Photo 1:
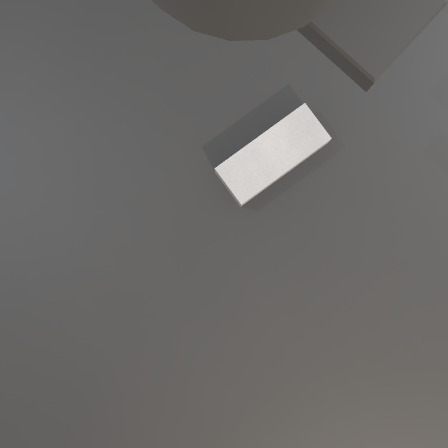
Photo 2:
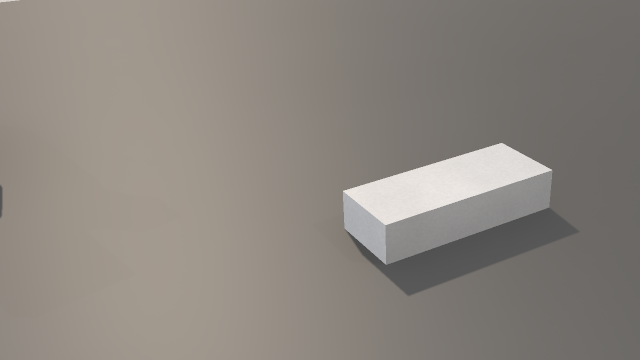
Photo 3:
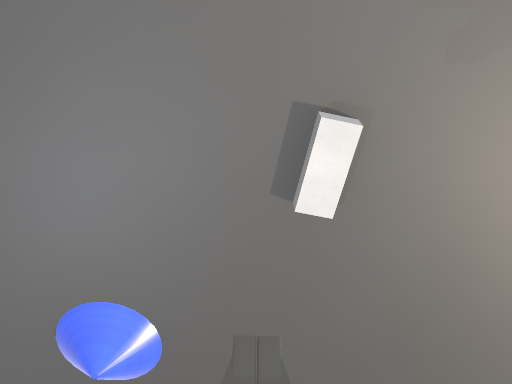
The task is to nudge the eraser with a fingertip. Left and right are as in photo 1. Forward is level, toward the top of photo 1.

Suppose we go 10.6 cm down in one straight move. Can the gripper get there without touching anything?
Yes.
